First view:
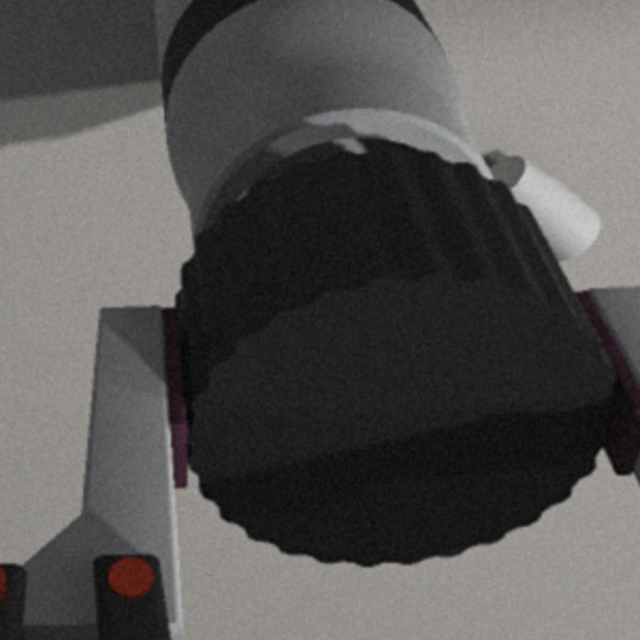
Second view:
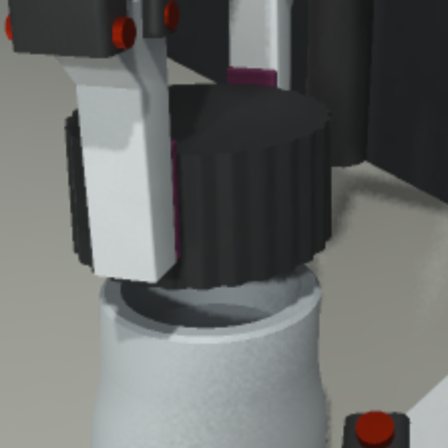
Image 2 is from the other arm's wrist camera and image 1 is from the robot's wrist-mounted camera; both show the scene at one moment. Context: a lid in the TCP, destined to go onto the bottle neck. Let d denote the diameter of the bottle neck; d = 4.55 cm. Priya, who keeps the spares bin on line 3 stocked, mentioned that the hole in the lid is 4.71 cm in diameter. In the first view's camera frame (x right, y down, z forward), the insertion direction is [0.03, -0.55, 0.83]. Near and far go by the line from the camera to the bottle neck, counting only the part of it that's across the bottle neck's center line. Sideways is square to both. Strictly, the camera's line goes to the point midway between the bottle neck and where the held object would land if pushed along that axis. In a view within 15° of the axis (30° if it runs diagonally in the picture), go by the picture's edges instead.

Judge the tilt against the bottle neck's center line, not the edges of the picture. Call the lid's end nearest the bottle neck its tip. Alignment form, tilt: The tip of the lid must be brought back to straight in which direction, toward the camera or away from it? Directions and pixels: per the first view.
The tip must be brought back 2.1° away from the camera.
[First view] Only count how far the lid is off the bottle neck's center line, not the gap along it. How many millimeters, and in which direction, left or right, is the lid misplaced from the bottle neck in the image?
1 mm, left
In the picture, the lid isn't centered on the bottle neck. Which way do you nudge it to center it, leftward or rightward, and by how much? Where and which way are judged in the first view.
Rightward, 1 mm
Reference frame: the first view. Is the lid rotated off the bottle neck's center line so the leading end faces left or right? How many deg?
right, 0.5°
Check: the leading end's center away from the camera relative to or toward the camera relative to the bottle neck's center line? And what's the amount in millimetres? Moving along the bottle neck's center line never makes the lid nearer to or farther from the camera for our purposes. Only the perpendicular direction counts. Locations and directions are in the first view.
away, 2 mm
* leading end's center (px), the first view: [358, 300]
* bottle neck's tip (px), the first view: [346, 244]
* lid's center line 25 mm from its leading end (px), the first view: [396, 433]
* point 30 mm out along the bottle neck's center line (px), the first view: [389, 384]
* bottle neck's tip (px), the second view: [212, 283]
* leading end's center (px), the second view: [205, 233]
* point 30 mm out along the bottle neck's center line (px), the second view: [213, 147]
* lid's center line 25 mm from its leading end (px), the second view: [201, 117]
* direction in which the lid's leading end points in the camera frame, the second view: [-0.01, 0.97, 0.25]
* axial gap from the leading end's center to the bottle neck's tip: 11 mm
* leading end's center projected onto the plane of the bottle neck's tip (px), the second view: [204, 282]
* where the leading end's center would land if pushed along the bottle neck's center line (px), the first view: [344, 254]
